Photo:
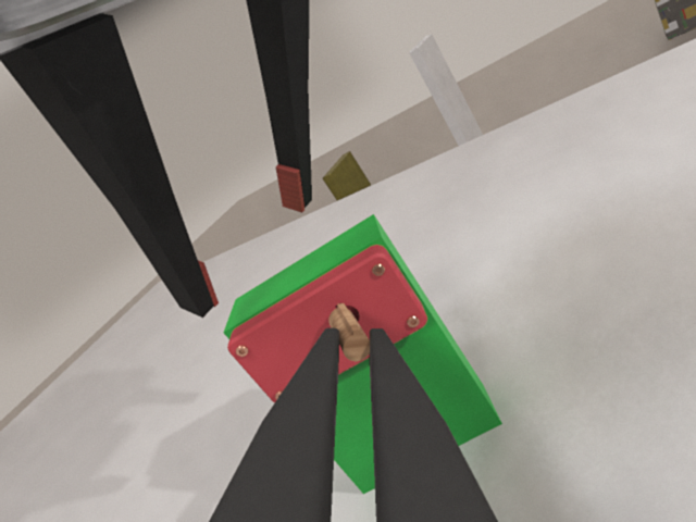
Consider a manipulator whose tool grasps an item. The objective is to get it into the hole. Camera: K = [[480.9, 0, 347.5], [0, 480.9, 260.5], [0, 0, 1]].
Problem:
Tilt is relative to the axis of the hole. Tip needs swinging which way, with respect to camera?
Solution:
Toward the camera.
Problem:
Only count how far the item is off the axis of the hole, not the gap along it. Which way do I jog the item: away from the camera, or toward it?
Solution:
away
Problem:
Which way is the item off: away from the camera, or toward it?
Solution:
toward
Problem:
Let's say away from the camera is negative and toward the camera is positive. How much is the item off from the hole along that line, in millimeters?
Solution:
+2.5 mm
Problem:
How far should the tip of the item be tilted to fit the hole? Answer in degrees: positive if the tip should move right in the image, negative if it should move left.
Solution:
+10°
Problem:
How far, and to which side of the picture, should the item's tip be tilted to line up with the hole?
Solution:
10° to the right
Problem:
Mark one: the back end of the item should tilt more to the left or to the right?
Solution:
left
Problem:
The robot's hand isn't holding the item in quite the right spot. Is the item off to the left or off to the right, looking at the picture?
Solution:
It's off to the left.
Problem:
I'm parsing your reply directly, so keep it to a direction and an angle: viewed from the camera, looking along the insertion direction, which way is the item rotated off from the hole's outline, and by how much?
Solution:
clockwise 32°
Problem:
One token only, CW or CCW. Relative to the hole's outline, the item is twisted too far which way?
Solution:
CW
